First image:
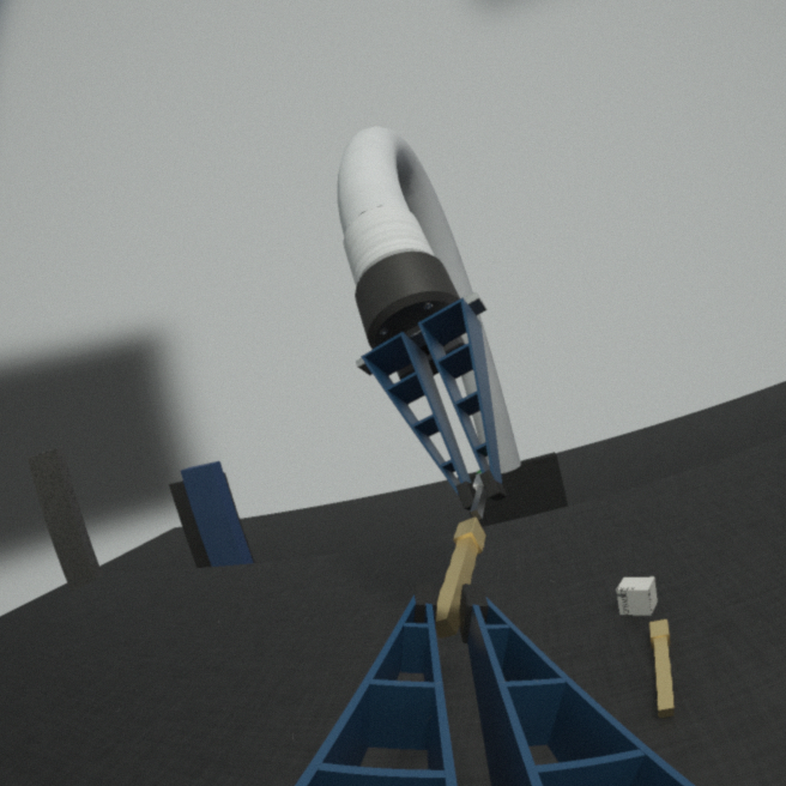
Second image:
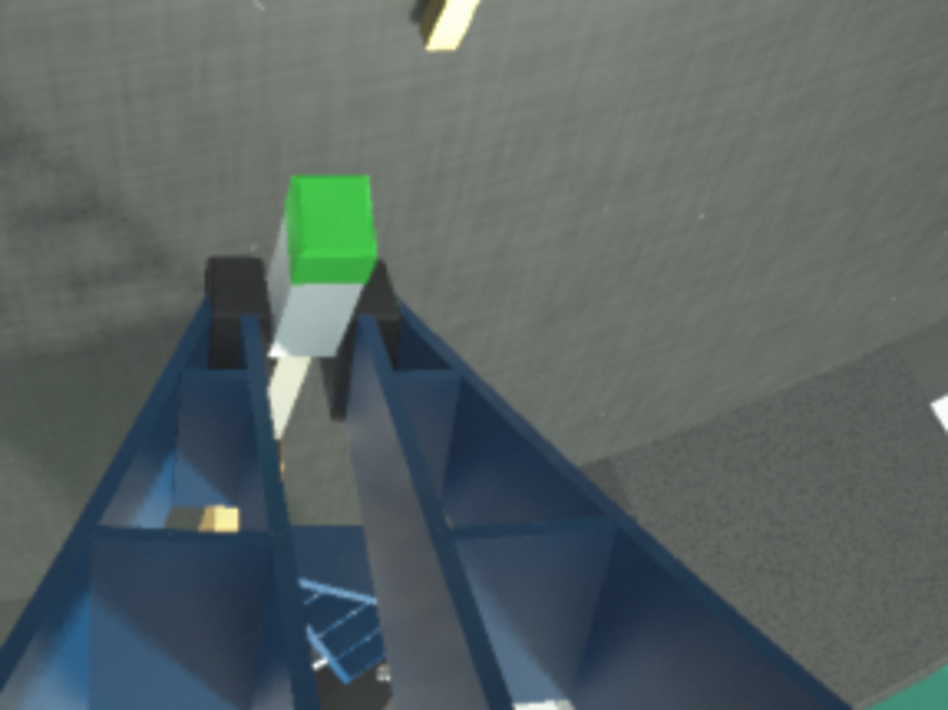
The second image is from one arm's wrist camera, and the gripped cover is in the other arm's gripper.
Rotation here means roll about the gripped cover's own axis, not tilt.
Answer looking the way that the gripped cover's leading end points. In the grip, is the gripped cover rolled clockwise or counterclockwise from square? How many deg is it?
counterclockwise, 32°
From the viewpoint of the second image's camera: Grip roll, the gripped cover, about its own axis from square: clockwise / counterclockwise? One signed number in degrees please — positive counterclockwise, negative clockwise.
-32
